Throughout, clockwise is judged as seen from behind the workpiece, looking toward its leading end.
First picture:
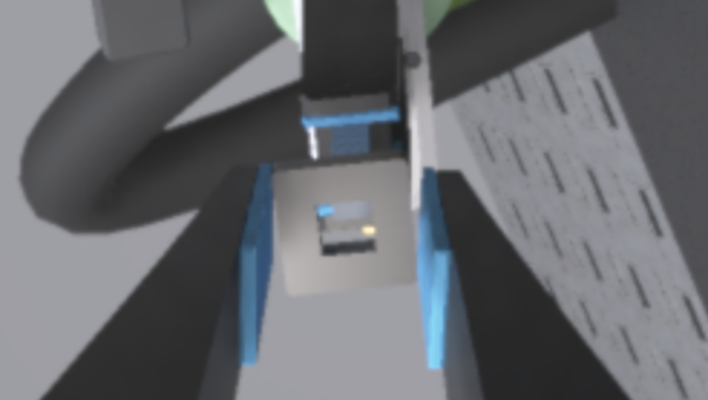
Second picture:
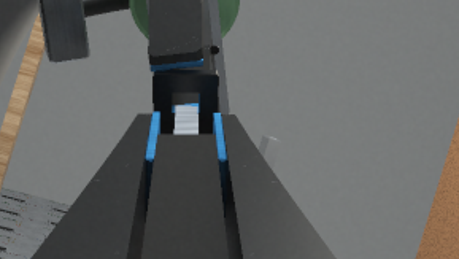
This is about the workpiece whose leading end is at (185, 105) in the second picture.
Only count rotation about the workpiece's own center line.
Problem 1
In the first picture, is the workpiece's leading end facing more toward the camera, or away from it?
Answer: away
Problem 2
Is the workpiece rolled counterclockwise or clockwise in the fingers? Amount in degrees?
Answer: counterclockwise, 7 degrees
